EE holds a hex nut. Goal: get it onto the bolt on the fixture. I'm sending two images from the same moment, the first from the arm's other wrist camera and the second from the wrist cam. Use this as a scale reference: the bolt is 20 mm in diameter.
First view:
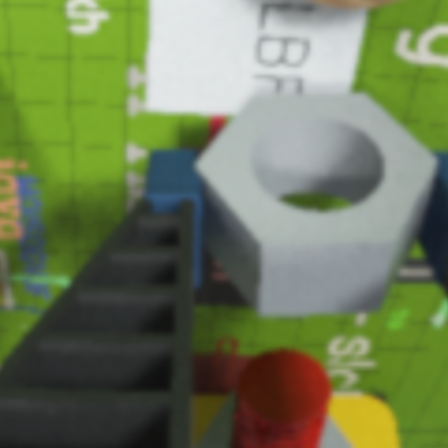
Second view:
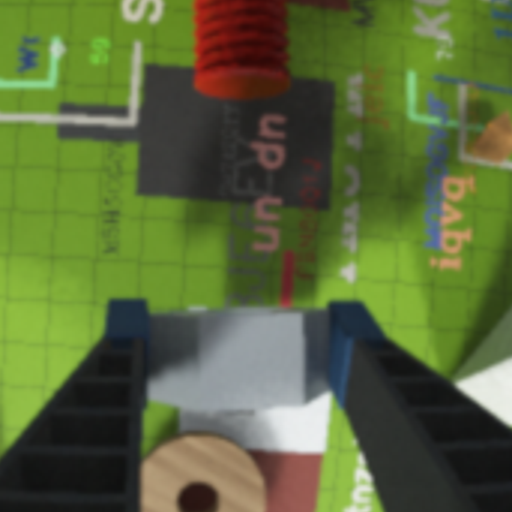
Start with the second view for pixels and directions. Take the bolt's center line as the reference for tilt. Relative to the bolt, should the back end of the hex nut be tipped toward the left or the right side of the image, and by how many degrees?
Toward the left side, 2 degrees
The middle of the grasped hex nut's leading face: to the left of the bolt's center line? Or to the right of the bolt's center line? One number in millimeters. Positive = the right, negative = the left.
-0.8
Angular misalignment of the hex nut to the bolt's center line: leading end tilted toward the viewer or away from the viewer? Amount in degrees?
away, 1 degree
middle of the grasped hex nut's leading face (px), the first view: [311, 236]
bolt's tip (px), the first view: [284, 384]
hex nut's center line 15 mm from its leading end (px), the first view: [317, 171]
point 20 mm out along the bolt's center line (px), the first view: [294, 326]
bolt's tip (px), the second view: [242, 87]
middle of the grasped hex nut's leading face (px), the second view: [239, 310]
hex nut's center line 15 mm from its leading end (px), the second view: [240, 386]
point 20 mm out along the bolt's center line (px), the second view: [243, 186]
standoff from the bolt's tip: 44.2 mm
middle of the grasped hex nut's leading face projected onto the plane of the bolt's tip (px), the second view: [238, 88]
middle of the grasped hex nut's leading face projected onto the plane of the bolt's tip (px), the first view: [288, 382]
